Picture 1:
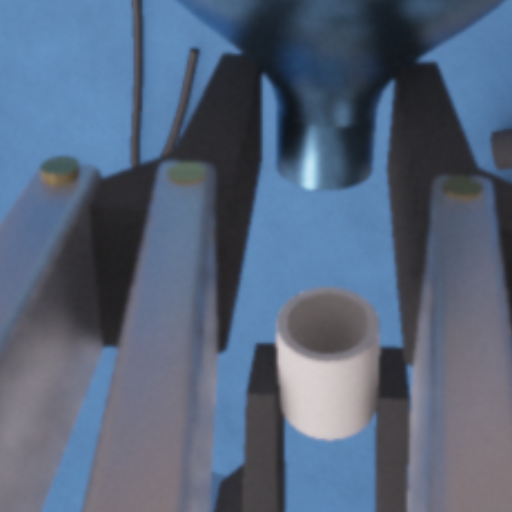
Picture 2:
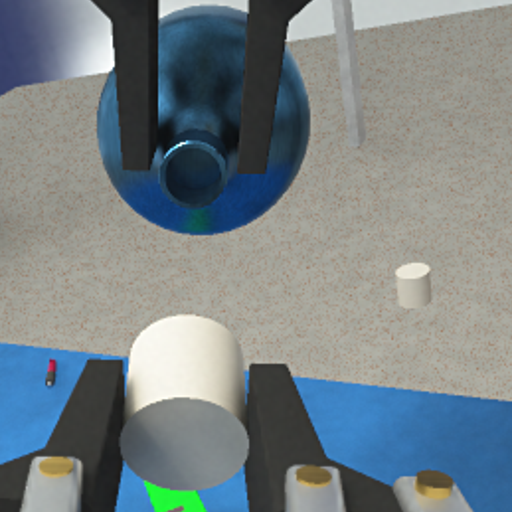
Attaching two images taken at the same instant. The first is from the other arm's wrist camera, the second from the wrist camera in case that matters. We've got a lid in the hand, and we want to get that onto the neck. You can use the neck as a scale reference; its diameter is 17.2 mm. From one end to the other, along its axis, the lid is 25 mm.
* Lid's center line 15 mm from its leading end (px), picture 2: [184, 409]
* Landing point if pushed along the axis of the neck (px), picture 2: [199, 261]
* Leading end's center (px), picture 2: [186, 361]
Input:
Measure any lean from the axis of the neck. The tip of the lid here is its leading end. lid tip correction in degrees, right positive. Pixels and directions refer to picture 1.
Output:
3
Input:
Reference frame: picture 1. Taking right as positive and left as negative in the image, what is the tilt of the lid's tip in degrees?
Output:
-3°
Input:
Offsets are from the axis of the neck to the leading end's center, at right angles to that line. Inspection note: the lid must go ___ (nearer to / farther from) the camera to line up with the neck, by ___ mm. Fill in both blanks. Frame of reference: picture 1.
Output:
Nearer to, 22.4 mm
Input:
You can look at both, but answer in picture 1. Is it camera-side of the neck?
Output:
No.
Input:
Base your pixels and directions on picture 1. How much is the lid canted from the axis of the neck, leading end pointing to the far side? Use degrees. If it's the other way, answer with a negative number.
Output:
-7
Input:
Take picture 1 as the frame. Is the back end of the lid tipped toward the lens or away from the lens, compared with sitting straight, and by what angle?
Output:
Away from the lens, 7°
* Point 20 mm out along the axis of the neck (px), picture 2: [187, 203]
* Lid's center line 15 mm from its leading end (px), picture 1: [328, 368]
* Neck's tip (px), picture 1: [323, 167]
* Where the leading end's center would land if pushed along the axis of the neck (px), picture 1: [339, 114]
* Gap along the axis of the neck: 52.1 mm
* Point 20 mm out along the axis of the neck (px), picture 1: [319, 261]
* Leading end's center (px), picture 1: [327, 322]
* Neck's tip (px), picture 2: [192, 176]
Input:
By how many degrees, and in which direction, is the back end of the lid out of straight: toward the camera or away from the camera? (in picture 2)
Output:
6°, away from the camera
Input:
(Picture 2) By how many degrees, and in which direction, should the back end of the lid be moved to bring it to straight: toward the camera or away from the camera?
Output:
6°, toward the camera
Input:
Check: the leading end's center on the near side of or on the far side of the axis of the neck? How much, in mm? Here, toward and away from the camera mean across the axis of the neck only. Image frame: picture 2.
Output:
Far side, 22.0 mm
